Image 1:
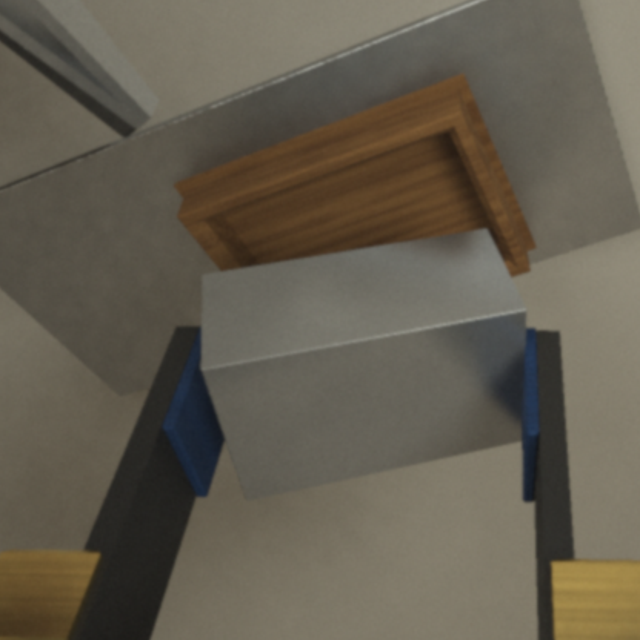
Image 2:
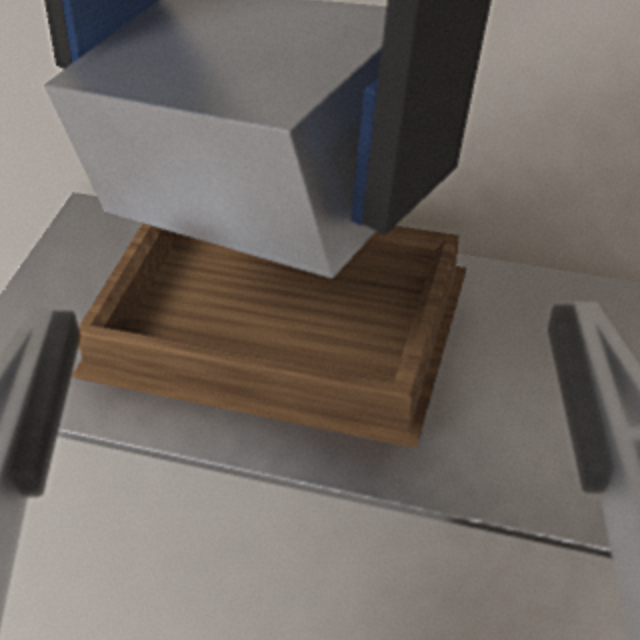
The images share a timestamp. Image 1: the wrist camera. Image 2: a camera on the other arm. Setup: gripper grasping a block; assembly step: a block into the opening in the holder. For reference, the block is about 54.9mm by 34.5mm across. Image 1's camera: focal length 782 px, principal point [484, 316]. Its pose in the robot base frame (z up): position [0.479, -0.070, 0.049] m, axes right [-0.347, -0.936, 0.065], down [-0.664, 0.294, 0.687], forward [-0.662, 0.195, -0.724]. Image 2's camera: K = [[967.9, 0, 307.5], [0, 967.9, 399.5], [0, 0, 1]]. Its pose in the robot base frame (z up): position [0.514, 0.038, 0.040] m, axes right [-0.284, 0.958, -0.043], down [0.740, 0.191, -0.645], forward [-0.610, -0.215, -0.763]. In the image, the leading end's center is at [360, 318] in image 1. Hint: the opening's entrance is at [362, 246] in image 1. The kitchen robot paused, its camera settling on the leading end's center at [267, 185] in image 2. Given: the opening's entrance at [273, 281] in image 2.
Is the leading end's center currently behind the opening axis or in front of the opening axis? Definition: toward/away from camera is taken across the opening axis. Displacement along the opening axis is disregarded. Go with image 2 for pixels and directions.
behind

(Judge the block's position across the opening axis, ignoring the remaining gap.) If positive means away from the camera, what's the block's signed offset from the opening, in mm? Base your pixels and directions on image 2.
+1 mm

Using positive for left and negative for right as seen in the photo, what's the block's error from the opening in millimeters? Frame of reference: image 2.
-1 mm

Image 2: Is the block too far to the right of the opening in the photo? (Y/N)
Y

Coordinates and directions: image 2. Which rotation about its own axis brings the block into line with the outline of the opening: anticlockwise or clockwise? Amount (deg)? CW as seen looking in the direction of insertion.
anticlockwise, 20°

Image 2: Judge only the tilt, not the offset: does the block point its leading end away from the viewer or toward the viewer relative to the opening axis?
toward

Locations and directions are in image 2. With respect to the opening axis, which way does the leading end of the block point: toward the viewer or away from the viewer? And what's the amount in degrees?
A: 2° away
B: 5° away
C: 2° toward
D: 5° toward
D

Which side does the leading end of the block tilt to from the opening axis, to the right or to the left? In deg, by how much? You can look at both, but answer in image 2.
right, 11°

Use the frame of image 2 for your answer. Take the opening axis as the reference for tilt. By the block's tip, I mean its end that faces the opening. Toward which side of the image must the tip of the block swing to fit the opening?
Left
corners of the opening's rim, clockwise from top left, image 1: [203, 225], [449, 135], [509, 265], [291, 336]
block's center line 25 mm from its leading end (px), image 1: [379, 402]
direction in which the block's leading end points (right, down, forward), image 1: [-0.26, -0.61, 0.75]
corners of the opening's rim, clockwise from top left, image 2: [173, 202], [435, 243], [393, 376], [101, 321]
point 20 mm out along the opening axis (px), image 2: [265, 200]
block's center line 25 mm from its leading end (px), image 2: [226, 59]
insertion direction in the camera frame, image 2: [0.04, 0.65, 0.76]
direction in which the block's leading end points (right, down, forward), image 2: [0.24, 0.67, 0.70]
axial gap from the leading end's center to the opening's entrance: 22 mm
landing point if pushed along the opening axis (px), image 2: [276, 276]
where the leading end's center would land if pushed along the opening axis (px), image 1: [364, 251]
